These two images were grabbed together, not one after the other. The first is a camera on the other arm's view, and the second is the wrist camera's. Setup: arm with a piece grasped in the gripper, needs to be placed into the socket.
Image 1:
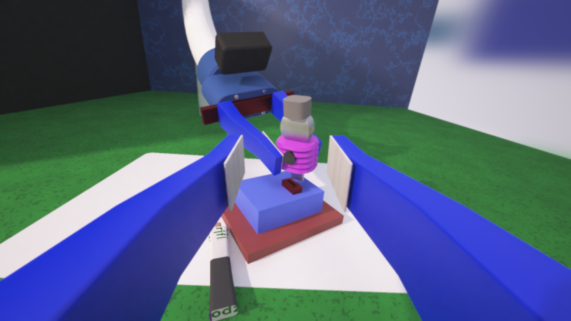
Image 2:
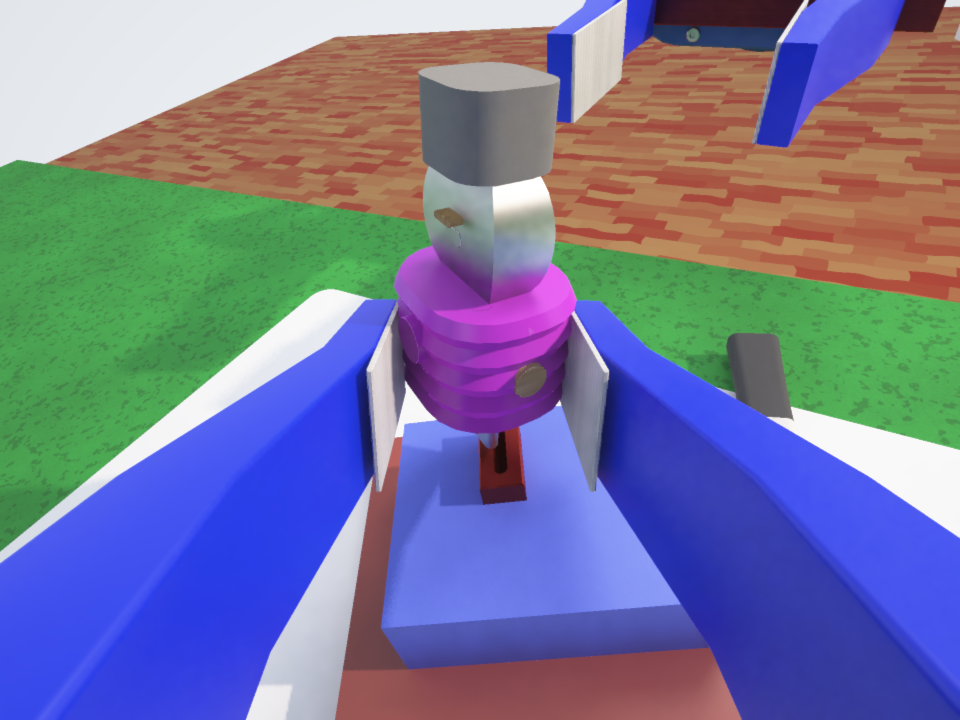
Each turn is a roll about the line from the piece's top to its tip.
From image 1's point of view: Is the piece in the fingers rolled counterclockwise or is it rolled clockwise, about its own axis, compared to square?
counterclockwise
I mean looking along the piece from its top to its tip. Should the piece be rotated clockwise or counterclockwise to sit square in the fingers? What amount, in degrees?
30° clockwise
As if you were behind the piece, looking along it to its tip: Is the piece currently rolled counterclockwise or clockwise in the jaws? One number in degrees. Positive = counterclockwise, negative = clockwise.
30
